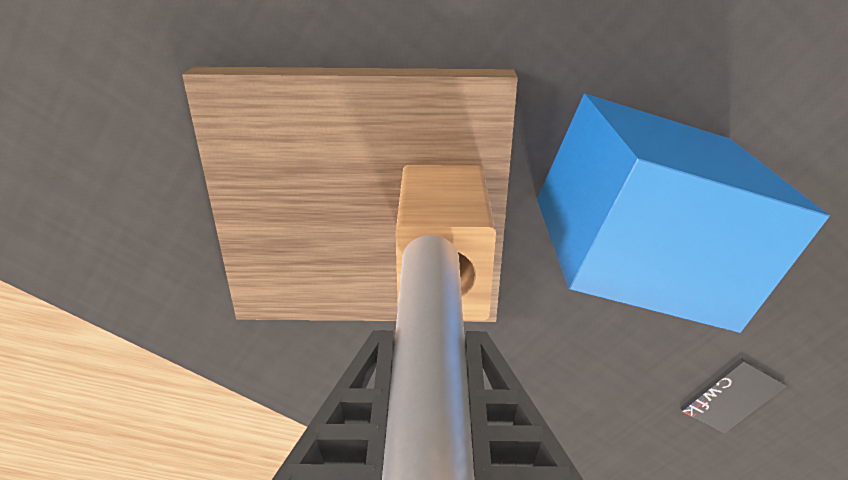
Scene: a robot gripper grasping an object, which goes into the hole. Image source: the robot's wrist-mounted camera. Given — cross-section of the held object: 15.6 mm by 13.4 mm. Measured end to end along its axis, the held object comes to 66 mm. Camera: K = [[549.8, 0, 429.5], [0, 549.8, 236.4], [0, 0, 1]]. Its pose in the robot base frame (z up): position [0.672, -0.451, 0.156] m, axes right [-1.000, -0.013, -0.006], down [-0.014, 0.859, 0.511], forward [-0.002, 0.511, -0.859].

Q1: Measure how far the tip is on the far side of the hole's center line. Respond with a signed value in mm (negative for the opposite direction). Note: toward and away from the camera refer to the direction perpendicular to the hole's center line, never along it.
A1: -6
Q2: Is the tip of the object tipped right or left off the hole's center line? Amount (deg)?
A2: 0°
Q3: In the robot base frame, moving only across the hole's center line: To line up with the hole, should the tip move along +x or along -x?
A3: -x
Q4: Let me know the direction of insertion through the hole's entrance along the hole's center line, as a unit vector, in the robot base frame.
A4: [0.00, 0.00, -1.00]
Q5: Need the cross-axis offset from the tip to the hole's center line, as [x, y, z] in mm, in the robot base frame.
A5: [-3.5, 6.2, 0.0]
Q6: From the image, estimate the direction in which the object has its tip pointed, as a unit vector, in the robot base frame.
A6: [0.00, 0.00, -1.00]
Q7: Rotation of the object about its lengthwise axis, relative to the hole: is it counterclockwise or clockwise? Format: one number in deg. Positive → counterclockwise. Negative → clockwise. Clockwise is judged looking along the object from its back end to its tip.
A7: 0
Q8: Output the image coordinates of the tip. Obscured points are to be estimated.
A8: [430, 257]
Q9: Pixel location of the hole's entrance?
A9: [444, 275]
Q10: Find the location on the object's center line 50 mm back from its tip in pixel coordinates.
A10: [428, 428]
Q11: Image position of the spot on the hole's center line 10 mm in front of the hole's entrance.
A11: [445, 300]
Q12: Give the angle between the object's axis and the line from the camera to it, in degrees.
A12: 33°
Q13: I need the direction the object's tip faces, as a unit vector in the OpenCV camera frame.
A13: [0.01, -0.51, 0.86]
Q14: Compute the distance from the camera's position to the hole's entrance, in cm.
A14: 13.6 cm
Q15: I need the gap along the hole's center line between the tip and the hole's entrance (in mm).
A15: 2 mm
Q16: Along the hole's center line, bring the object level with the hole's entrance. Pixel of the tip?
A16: [430, 254]
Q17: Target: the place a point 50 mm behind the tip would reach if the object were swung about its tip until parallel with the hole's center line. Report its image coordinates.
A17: [429, 428]
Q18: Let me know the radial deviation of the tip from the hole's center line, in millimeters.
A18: 7 mm
